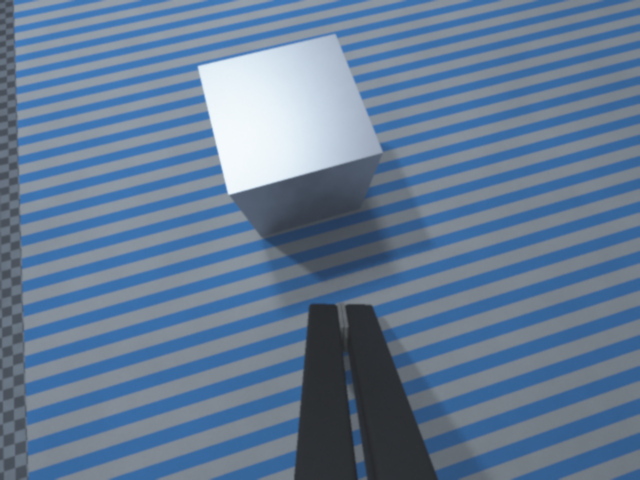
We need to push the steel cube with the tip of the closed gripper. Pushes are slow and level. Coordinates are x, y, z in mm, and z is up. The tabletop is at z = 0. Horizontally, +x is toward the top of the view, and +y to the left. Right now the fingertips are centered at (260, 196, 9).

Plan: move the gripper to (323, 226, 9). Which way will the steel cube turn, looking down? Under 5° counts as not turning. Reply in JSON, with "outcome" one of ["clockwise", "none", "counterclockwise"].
{"outcome": "clockwise"}

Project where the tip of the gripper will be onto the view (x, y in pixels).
(282, 190)

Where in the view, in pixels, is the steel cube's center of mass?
(293, 149)

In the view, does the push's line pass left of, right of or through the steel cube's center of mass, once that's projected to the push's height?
Left of it
